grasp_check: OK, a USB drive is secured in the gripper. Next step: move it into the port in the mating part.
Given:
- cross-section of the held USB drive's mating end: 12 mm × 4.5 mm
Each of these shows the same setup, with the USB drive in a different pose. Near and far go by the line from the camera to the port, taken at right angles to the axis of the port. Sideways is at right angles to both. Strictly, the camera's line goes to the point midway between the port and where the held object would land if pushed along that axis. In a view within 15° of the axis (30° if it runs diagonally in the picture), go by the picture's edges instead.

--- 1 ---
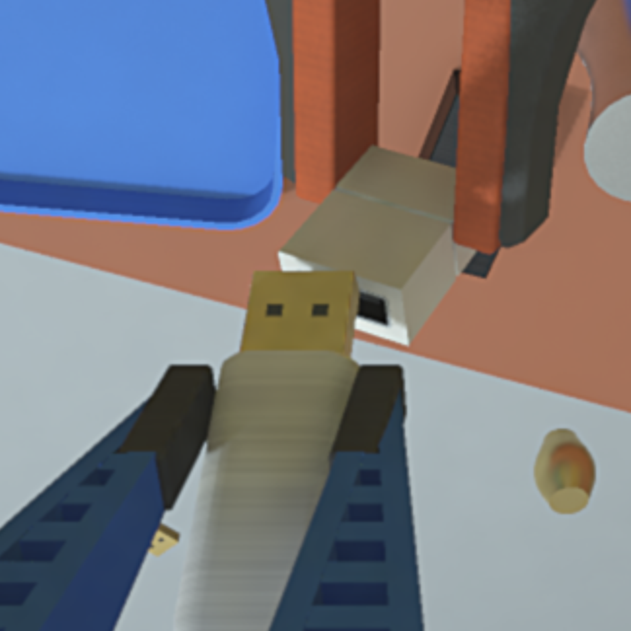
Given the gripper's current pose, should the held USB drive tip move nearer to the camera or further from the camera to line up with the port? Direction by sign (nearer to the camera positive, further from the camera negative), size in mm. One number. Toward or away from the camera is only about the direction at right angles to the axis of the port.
-4.4

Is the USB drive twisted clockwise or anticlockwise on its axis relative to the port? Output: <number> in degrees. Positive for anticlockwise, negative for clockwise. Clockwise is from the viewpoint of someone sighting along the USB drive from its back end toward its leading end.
-2
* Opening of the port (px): [343, 299]

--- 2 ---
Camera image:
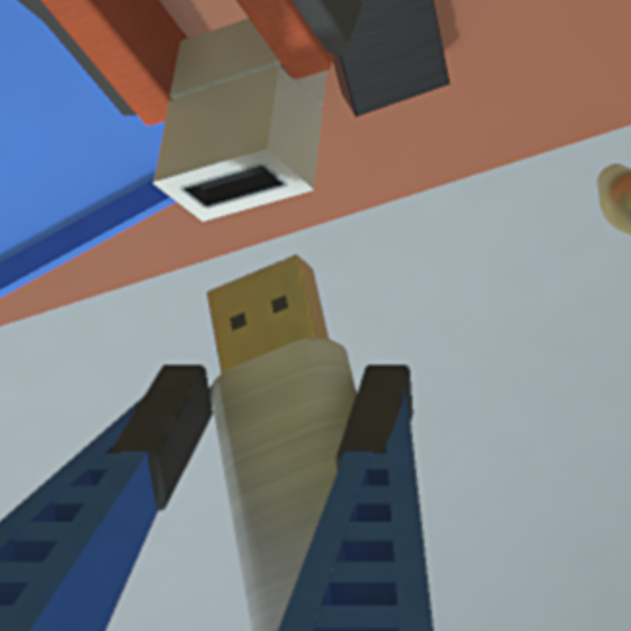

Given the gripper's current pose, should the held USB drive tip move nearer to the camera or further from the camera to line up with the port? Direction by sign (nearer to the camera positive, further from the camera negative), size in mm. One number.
-4.4

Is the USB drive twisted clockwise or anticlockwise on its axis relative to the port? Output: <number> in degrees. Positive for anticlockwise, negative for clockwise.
-8
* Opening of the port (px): [233, 186]

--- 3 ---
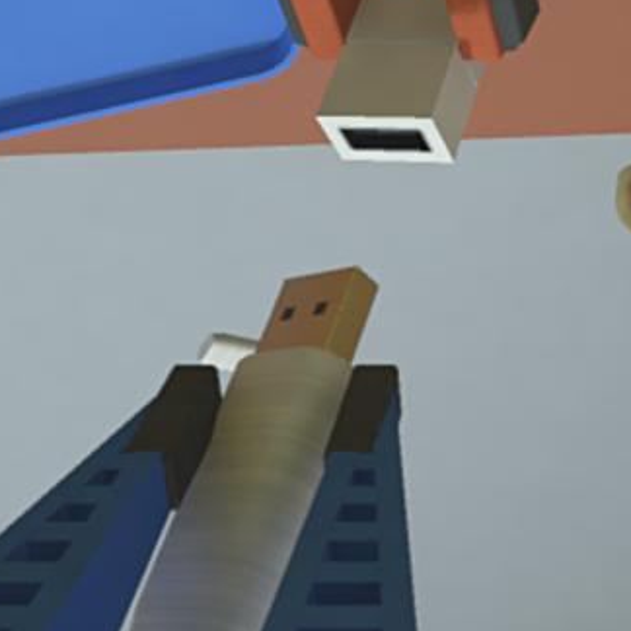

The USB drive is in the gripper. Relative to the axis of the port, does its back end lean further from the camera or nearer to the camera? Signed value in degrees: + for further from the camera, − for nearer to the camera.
-2

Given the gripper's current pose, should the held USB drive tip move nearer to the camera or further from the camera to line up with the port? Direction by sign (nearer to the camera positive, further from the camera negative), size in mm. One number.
-11.7

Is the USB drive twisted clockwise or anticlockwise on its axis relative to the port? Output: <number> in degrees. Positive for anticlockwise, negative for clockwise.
19
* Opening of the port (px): [385, 139]
